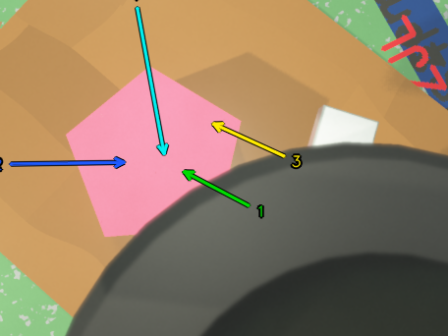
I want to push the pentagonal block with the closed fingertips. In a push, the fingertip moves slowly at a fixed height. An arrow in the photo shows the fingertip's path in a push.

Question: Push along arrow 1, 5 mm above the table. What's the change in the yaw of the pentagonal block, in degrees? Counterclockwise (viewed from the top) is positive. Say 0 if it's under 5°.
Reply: 0
